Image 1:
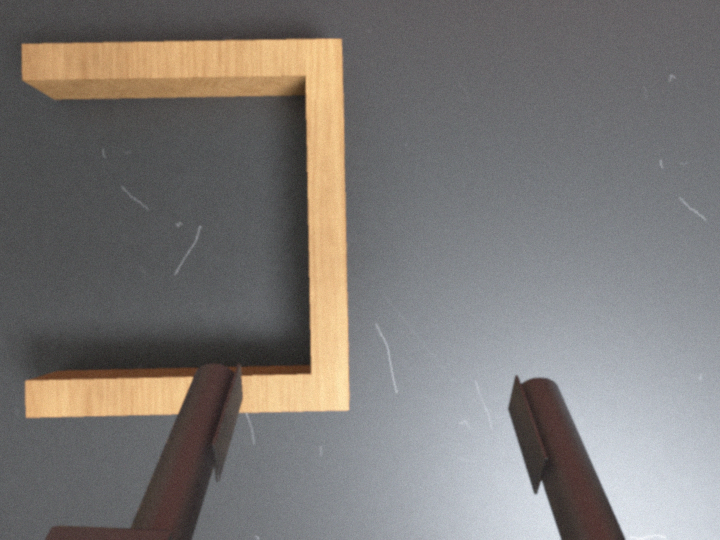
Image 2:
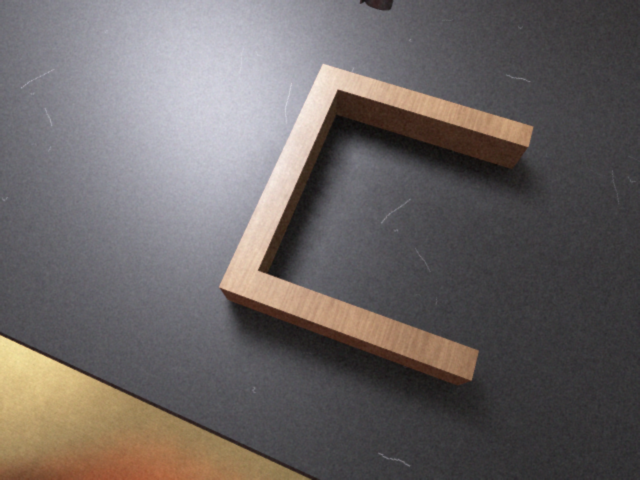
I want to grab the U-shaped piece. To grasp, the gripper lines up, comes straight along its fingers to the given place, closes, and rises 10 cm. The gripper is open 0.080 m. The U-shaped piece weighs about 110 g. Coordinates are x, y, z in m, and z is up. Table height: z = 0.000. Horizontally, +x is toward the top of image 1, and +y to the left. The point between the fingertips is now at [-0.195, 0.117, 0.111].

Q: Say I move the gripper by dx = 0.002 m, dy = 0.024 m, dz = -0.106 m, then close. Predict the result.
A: A finger hits the U-shaped piece on the way in.

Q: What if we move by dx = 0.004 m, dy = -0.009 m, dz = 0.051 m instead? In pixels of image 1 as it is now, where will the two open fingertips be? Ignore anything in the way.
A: [238, 405] and [623, 421]

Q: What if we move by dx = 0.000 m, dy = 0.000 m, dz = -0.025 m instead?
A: [256, 367] and [490, 377]
